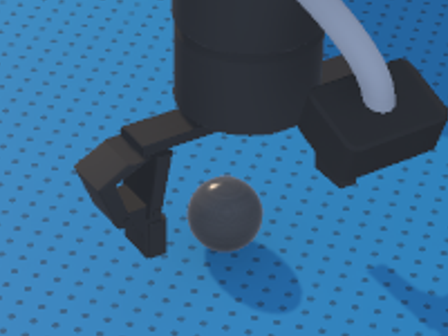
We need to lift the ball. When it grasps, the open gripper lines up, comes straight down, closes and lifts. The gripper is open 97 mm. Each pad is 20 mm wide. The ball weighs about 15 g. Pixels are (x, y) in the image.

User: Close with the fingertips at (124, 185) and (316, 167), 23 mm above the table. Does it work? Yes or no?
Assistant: No
